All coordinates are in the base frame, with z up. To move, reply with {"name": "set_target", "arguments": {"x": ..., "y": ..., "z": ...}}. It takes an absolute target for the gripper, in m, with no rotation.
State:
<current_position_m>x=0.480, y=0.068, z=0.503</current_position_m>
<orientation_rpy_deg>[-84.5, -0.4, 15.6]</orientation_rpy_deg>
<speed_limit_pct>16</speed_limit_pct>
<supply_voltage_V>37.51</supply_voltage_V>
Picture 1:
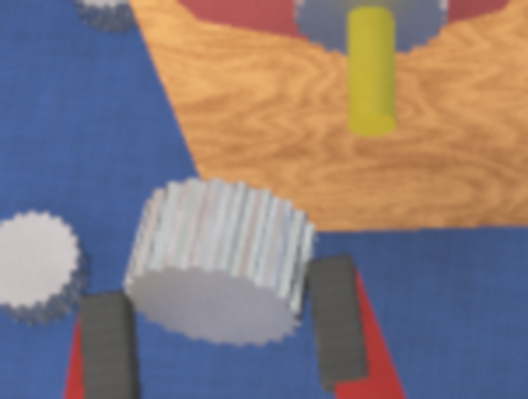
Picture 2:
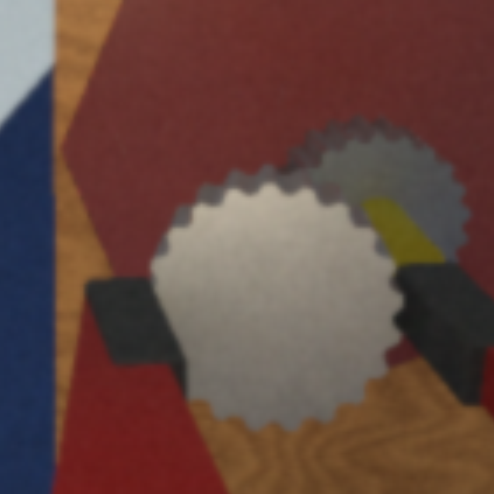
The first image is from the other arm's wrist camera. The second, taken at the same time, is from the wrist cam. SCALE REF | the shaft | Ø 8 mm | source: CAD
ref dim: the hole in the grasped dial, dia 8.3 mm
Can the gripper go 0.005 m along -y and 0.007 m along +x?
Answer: {"name": "set_target", "arguments": {"x": 0.487, "y": 0.063, "z": 0.503}}
